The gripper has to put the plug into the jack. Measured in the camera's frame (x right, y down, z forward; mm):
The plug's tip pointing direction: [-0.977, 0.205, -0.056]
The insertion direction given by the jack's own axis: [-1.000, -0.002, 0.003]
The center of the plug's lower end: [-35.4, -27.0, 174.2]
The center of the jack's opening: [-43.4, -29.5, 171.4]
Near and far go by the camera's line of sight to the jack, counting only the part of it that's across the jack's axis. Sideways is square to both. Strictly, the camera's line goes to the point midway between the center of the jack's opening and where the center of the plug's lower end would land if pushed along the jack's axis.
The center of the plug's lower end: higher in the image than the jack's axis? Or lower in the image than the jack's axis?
lower
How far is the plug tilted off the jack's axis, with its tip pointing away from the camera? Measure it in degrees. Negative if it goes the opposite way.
-5
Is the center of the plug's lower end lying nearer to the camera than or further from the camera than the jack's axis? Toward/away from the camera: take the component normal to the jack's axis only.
further
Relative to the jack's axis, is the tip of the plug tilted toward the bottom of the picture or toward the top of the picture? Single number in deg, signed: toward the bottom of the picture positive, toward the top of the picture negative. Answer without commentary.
+11
